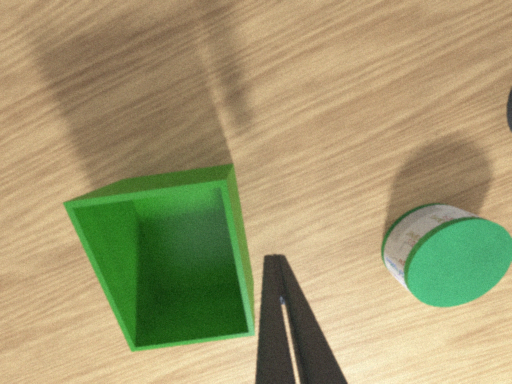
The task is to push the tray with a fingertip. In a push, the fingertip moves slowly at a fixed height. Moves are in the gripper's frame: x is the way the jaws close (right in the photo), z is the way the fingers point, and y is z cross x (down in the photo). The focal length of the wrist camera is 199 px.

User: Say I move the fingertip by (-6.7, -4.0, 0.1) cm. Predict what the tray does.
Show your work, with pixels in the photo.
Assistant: The push goes from (274, 257) to (168, 202).
In the photo, it goes mostly left.
The center of mass is at (187, 248). Projected to the push's height, it's at (175, 271).
The push's line passes above the center of mass.
Pushing left, above the center of mass, turns it counterclockwise.
Answer: It slides, and turns counterclockwise by about 30° (seen from above).

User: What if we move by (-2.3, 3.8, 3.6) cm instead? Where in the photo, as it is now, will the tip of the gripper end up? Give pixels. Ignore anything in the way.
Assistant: (242, 267)

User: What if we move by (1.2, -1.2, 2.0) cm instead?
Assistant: (287, 226)
